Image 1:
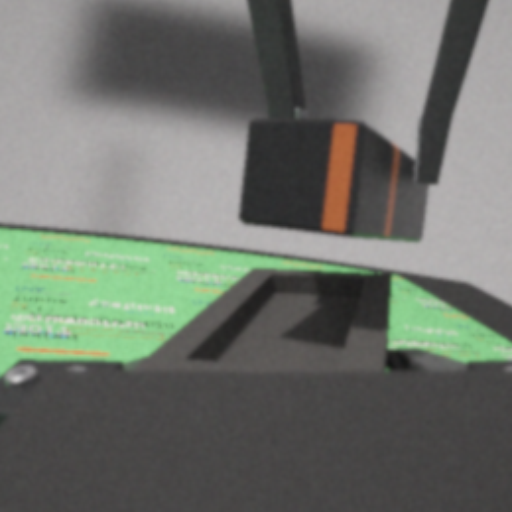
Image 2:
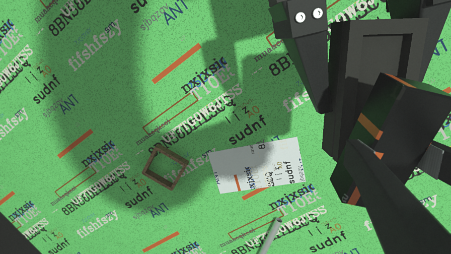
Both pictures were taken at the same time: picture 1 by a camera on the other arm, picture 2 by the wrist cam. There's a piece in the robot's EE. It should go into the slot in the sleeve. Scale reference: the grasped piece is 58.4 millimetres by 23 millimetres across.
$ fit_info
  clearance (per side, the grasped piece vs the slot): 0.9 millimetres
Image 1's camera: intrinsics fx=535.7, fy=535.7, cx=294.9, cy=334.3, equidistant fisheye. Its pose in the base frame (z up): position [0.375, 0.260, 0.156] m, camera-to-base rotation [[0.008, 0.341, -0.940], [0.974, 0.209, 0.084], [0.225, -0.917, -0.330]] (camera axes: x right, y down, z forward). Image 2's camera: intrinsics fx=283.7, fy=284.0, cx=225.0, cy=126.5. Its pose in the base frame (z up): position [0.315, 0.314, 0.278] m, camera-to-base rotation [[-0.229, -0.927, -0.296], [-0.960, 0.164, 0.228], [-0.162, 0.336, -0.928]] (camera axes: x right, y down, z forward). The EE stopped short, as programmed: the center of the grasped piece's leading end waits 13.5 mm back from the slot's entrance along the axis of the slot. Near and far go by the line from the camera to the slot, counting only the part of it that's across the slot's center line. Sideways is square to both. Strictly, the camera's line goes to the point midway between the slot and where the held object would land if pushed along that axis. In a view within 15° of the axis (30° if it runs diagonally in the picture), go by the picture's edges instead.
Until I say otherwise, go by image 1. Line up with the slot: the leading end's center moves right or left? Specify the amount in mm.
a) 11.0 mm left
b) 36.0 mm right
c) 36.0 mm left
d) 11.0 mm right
a
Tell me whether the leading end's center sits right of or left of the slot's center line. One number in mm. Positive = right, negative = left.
11.0
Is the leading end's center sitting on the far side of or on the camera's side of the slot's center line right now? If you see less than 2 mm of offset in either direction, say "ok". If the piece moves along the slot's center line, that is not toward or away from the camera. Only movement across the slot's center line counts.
far side
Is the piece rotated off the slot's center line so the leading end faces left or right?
left
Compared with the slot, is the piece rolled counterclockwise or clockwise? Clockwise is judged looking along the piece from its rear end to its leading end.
clockwise
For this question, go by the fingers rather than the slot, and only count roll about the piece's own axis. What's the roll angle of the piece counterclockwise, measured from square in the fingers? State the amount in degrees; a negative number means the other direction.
-13
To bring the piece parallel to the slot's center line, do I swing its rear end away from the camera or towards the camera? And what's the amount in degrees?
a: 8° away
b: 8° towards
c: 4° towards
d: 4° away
b
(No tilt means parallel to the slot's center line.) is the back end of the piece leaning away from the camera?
yes
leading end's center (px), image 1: (347, 234)
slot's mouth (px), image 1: (295, 309)
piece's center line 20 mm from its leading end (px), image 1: (357, 148)
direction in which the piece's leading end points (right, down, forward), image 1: [-0.11, 0.97, 0.21]
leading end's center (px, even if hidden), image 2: (374, 134)
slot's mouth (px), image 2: (379, 95)
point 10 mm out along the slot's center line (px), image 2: (391, 99)
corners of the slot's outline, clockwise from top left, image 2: (363, 34), (412, 33), (394, 148), (350, 150)
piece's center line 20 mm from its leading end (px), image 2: (395, 156)
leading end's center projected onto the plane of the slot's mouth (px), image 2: (359, 126)
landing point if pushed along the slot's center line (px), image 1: (345, 291)
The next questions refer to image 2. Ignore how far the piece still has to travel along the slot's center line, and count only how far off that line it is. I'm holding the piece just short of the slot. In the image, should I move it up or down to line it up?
up
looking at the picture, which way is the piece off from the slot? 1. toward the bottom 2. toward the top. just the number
1
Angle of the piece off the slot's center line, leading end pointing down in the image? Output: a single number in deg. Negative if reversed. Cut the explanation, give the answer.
-10
